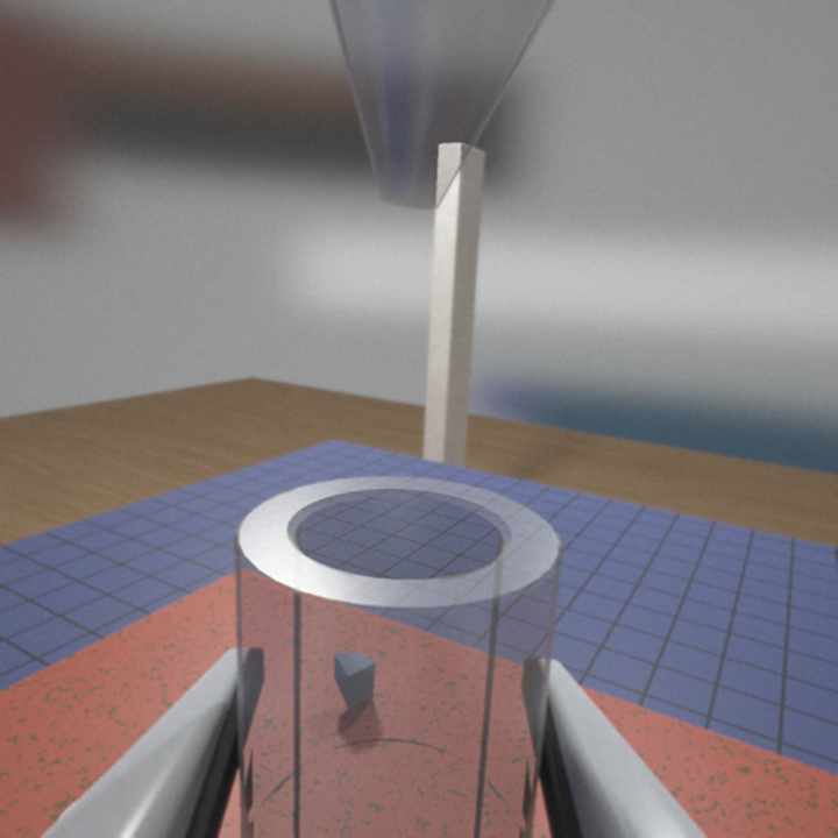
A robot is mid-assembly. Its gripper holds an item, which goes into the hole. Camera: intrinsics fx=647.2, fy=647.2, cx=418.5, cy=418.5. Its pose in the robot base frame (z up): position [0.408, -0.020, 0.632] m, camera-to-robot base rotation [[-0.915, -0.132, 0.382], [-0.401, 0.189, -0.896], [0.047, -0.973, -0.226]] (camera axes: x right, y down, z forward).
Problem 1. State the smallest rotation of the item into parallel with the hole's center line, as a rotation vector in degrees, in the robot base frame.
[-4, 4, 0]
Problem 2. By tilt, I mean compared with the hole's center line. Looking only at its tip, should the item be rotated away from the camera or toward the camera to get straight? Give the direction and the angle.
Away from the camera, 2°
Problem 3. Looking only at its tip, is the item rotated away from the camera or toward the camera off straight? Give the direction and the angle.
Toward the camera, 2°
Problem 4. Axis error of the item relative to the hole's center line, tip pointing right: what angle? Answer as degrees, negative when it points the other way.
-5
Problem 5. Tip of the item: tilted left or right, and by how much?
Left by 5°
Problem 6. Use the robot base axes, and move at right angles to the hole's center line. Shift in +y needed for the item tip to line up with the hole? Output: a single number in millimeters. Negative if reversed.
-1.6
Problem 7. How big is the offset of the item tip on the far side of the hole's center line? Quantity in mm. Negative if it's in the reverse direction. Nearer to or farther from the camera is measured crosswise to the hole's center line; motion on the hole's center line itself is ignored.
-1.6
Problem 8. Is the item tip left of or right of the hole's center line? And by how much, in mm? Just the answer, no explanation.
Left, 0.4 mm
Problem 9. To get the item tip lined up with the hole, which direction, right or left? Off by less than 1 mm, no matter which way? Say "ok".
ok
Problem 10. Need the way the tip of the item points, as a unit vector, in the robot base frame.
[0.07, 0.06, -1.00]
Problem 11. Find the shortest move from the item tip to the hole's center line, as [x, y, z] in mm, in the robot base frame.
[0.3, -1.6, 0.0]
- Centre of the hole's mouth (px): [400, 526]
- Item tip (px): [409, 204]
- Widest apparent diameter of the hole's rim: 210 px
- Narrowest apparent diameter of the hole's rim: 84 px
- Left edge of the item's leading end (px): [381, 200]
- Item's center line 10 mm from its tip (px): [426, 71]
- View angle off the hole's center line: 67 deg
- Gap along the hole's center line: 28.7 mm
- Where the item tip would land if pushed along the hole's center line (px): [396, 533]
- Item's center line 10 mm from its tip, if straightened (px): [415, 69]
